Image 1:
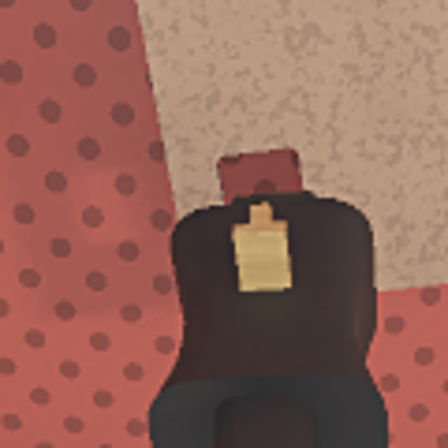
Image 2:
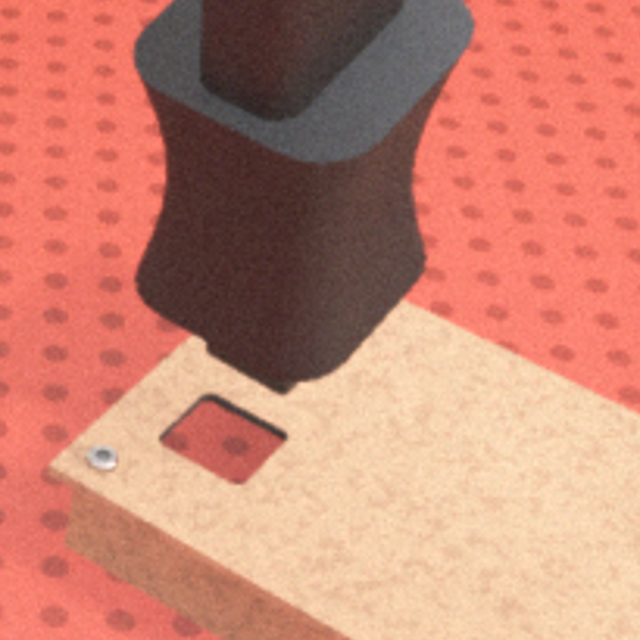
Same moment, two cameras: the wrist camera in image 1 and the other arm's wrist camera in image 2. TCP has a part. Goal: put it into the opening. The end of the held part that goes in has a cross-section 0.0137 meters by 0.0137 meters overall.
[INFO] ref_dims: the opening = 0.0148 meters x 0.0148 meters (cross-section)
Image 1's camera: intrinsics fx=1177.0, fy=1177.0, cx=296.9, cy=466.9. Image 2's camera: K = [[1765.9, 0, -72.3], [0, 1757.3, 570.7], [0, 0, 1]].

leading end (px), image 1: (277,227)
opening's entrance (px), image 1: (262,192)
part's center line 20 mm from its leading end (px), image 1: (276,301)
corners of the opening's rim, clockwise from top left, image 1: (215,156), (298,146), (308,226), (228,235)
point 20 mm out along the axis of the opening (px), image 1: (256,231)
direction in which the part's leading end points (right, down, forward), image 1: [0.00, -0.72, 0.70]
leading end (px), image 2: (272,345)
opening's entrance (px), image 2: (223,437)
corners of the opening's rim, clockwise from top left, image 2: (153,440), (208,389), (292,434), (240,488)
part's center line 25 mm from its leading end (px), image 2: (284,221)
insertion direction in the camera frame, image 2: [-0.05, 0.66, 0.75]
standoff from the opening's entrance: 19.8 mm
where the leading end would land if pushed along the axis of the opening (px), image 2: (245,448)
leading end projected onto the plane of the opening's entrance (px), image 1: (282,188)
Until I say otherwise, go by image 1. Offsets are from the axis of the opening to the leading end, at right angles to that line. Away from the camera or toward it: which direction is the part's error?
Toward the camera.
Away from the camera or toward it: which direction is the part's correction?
Away from the camera.
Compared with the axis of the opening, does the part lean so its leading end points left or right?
left
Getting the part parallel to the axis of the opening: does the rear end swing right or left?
left
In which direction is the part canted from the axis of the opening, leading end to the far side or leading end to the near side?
near side
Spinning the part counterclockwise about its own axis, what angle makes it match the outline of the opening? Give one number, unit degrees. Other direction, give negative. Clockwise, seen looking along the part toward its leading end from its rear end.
+3
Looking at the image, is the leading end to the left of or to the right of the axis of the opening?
right
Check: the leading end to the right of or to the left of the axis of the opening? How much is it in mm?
3.4 mm right
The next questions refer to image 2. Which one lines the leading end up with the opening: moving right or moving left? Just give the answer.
left
